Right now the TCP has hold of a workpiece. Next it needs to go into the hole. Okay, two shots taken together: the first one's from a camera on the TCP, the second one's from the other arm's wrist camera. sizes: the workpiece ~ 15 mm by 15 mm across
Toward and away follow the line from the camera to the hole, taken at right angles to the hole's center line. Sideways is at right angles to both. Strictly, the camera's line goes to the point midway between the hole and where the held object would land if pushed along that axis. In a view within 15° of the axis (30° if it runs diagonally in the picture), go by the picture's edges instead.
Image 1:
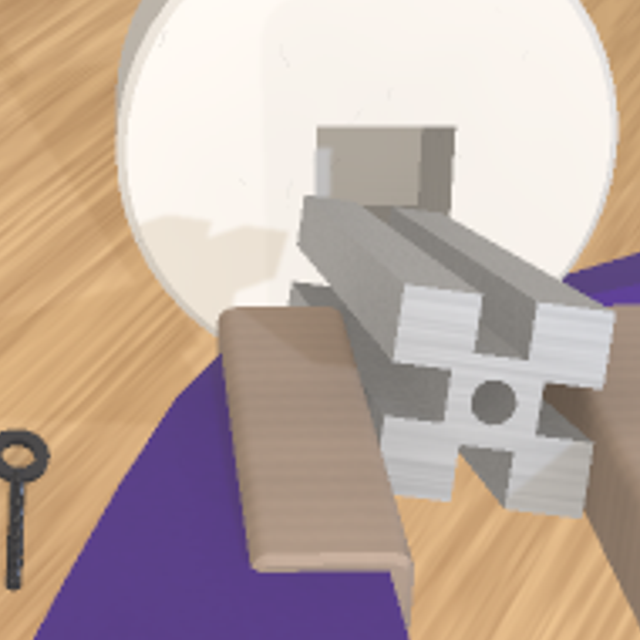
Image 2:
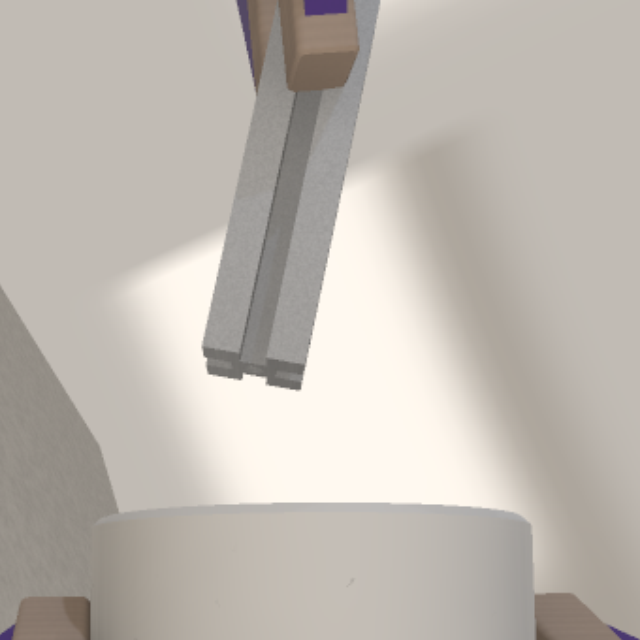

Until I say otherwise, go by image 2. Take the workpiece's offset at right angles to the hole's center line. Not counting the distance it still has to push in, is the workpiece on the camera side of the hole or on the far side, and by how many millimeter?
On the far side, 5.7 mm.
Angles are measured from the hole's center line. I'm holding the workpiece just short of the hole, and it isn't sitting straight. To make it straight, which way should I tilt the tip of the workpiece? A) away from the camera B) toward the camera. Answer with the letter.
A
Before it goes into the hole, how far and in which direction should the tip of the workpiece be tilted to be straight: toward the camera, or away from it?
2° away from the camera
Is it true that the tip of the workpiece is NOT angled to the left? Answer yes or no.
no
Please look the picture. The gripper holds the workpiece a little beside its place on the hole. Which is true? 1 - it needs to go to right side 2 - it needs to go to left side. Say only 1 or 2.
1
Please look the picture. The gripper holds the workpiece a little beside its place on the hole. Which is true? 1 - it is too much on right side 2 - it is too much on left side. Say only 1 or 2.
2
